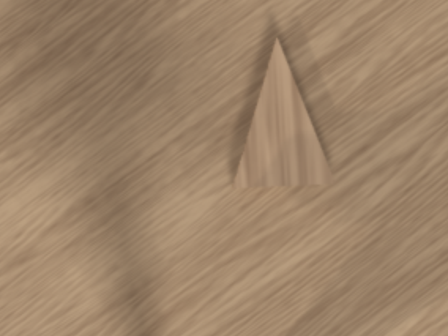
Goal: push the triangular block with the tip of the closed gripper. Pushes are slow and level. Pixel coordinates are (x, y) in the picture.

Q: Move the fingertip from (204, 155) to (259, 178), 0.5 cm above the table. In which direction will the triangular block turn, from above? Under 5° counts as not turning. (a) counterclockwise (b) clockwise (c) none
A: a
